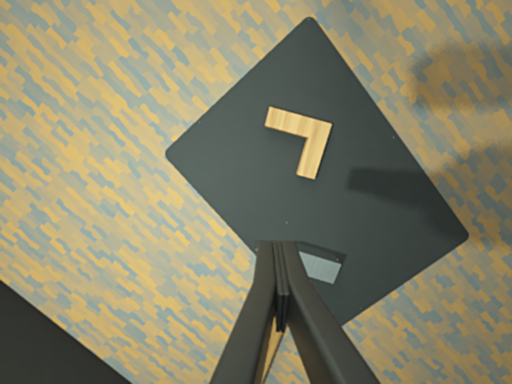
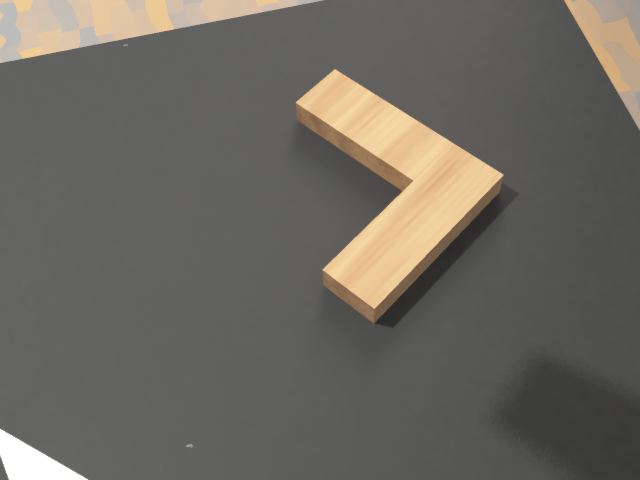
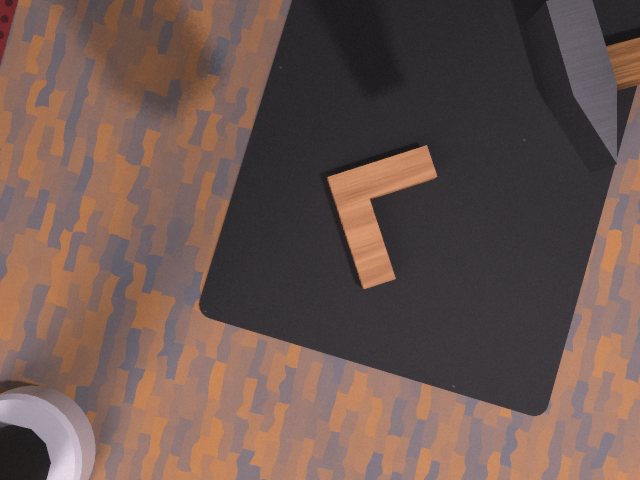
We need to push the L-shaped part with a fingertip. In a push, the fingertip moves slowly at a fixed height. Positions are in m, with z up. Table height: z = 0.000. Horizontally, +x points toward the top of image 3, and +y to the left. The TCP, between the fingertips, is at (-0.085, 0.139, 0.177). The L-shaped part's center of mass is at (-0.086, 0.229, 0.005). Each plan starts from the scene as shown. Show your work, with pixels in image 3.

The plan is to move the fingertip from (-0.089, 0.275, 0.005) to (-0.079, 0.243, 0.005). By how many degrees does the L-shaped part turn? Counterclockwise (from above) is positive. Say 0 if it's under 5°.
Center of mass: (374, 207)
Path: (308, 211) to (353, 196)
Looking along the push, its line passes 0.011 m left of the center of mass.
Pushing on the left turns it clockwise.
Answer: -13

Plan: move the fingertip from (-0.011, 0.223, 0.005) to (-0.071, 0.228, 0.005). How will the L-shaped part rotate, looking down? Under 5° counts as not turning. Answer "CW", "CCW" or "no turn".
Center of mass: (374, 207)
Path: (382, 101) to (376, 185)
The line of the push goes through the center of mass.
That leaves almost no lever to turn it.
Answer: no turn

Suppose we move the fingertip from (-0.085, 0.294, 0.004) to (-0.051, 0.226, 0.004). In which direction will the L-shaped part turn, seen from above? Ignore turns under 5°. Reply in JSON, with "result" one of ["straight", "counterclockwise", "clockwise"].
Center of mass: (374, 207)
Path: (281, 205) to (378, 157)
Looking along the push, its line passes 0.030 m left of the center of mass.
Pushing on the left turns it clockwise.
Answer: {"result": "clockwise"}
